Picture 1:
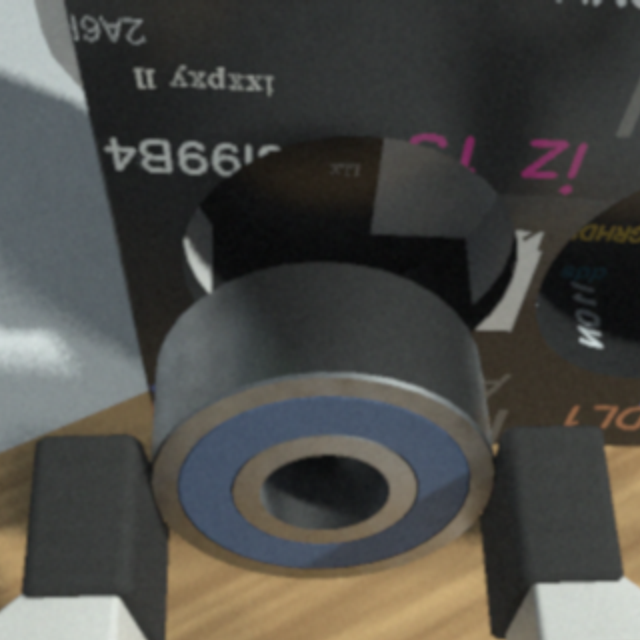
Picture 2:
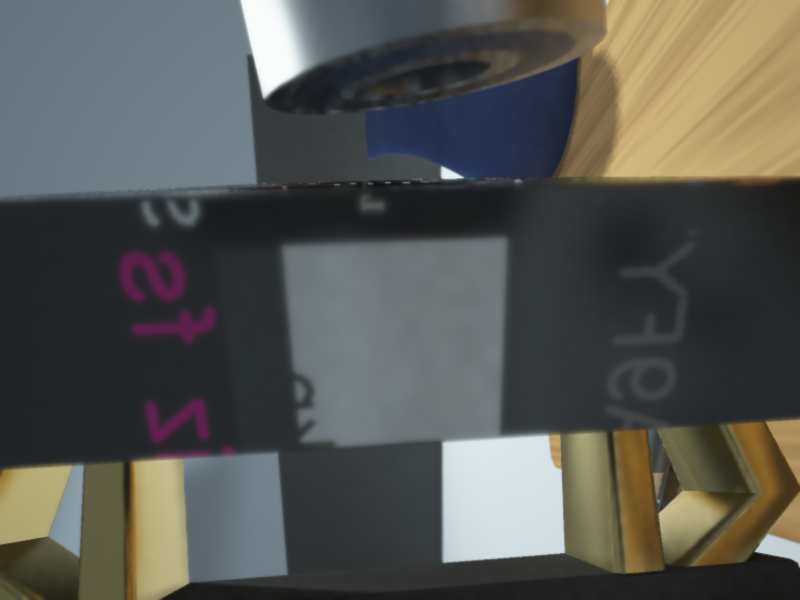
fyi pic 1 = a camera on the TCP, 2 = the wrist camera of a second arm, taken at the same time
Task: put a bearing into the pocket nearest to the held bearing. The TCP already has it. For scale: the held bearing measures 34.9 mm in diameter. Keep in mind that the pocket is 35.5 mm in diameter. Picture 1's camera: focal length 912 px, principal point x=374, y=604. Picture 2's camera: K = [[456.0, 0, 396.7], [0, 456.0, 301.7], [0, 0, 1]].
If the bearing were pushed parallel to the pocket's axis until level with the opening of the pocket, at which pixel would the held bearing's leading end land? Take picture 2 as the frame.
x=429, y=183
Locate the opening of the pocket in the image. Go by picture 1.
x=351, y=273
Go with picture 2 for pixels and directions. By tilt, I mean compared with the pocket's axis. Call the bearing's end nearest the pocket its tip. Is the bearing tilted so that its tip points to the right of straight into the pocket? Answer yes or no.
yes
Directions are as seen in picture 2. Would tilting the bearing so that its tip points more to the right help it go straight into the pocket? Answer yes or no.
no
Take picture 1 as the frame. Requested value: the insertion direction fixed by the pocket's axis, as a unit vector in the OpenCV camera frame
[-0.05, -0.94, 0.35]
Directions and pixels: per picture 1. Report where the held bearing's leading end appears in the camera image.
x=320, y=391
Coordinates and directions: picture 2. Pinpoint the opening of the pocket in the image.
x=374, y=184
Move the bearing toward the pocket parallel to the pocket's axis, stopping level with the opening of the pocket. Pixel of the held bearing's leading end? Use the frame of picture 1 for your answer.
x=318, y=309
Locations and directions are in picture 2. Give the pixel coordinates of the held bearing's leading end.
x=428, y=79
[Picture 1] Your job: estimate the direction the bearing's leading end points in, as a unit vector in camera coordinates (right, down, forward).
[-0.06, -0.88, 0.48]
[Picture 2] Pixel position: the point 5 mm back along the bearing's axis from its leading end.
x=421, y=27
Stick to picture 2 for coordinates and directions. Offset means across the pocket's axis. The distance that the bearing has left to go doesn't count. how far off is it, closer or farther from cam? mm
closer, 2.8 mm
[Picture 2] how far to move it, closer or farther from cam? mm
farther, 2.8 mm
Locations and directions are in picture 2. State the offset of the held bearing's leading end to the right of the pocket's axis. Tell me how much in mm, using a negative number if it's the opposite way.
6.4
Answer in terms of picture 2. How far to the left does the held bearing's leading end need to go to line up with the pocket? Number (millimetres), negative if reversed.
6.4
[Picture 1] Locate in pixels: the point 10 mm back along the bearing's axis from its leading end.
x=324, y=465
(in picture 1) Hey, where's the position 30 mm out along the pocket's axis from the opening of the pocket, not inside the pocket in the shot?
x=363, y=527
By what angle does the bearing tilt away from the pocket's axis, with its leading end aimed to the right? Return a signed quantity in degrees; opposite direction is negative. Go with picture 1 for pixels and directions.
-1
